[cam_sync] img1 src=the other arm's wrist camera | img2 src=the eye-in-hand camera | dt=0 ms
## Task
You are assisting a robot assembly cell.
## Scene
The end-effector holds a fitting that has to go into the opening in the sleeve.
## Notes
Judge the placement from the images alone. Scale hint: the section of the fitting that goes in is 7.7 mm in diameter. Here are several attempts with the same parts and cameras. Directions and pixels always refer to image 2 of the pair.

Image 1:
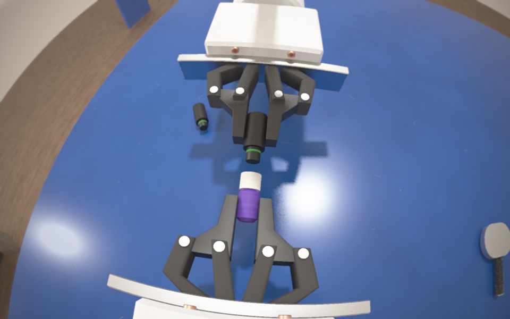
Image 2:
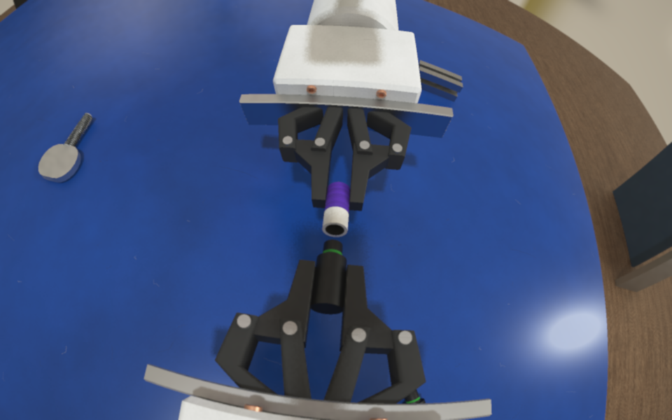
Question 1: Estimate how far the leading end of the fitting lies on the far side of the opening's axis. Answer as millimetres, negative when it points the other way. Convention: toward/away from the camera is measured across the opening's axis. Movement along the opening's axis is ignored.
0.0

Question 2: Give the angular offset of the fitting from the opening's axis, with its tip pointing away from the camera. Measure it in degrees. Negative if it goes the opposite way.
0

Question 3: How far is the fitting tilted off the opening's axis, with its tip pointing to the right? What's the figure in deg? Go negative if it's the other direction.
0
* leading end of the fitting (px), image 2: [333, 244]

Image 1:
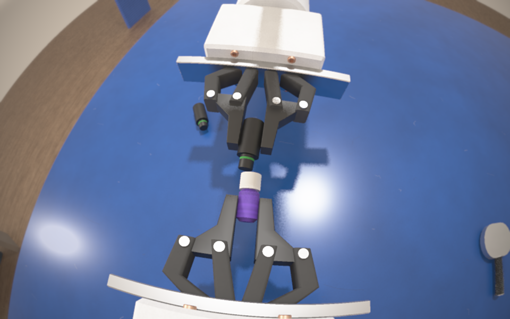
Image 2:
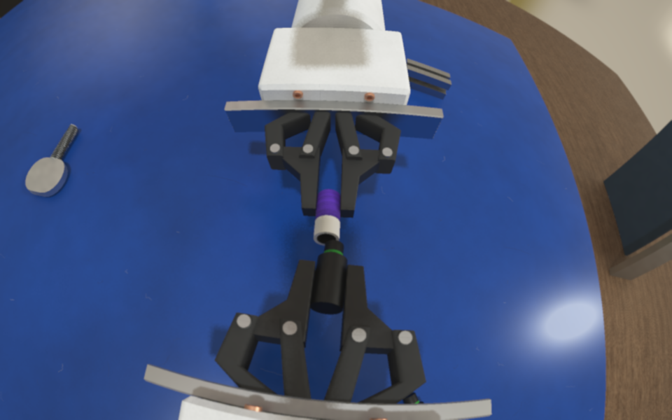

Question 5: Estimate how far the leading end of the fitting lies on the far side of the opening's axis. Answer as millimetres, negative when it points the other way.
0.0

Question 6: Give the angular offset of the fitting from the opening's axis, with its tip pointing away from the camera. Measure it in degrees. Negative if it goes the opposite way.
2

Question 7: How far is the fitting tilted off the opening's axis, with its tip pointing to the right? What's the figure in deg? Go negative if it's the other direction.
4
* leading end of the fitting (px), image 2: [334, 245]
